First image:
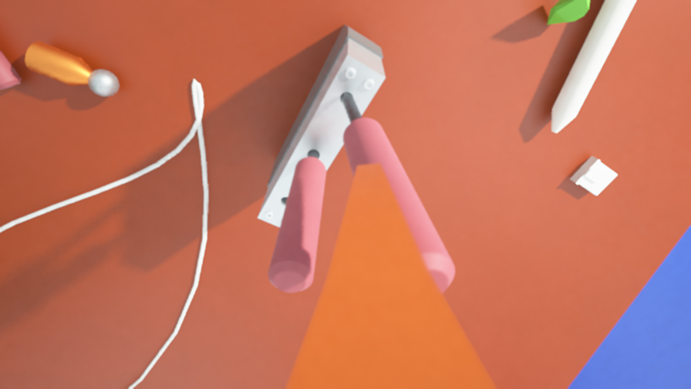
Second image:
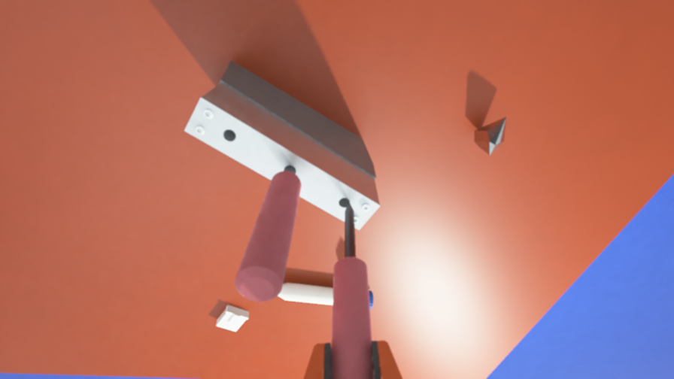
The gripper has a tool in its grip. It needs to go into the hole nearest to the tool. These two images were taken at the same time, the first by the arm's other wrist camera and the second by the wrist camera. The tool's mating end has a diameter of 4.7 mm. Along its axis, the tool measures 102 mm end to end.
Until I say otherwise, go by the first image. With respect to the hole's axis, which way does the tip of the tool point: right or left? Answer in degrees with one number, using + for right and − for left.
-9
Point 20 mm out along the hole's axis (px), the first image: (345, 118)
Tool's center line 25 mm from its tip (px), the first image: (355, 117)
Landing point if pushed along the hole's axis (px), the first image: (345, 93)
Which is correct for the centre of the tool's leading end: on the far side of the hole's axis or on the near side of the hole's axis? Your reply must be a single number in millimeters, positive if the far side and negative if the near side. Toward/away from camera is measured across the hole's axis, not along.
-2.3
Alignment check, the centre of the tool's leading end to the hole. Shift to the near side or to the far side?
Far side
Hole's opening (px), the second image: (344, 202)
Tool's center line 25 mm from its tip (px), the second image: (349, 239)
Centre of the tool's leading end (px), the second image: (349, 202)
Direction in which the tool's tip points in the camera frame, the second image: [0.01, -0.61, 0.79]
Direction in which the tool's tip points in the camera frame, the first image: [-0.15, -0.57, 0.81]
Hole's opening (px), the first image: (346, 98)
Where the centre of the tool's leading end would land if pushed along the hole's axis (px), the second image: (349, 202)
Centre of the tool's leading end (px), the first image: (345, 93)
